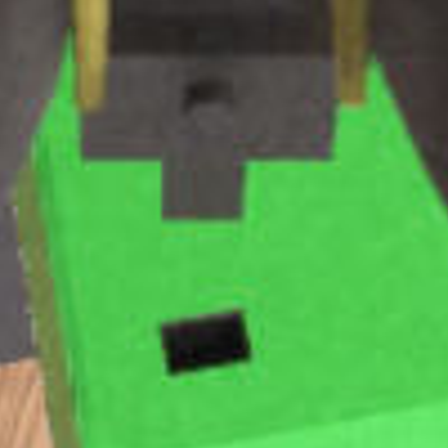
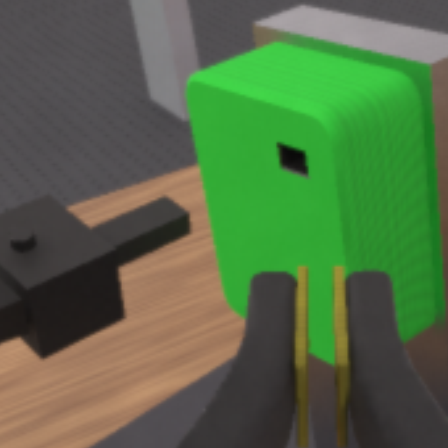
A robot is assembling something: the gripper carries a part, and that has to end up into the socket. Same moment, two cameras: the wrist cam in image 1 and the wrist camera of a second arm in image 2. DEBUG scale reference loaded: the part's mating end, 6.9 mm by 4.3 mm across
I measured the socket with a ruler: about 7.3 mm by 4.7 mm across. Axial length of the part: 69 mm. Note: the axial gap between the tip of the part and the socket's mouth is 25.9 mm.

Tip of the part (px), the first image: (201, 200)
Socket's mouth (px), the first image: (205, 341)
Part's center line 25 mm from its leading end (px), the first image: (208, 34)
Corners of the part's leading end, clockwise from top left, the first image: (161, 178), (242, 178), (242, 223), (160, 223)
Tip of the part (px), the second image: (178, 214)
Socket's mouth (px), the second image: (292, 160)
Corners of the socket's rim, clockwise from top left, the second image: (278, 143), (304, 152), (307, 176), (281, 167)
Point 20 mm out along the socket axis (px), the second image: (206, 201)
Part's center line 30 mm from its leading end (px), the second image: (17, 287)
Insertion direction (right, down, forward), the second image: [0.72, -0.42, 0.56]
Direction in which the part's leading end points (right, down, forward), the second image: [0.74, -0.41, 0.54]
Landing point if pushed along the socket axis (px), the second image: (293, 159)
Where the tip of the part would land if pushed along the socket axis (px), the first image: (204, 342)
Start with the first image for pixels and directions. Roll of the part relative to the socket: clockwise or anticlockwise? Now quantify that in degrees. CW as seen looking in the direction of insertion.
Clockwise, 10 degrees
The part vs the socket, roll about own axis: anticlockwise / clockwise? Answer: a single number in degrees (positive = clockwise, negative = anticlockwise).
10
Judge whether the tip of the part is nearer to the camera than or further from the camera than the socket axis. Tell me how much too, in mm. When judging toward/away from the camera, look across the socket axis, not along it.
0 mm
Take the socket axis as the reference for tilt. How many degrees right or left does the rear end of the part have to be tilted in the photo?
2° left.
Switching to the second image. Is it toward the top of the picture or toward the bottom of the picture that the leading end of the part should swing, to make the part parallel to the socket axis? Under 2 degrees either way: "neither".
neither
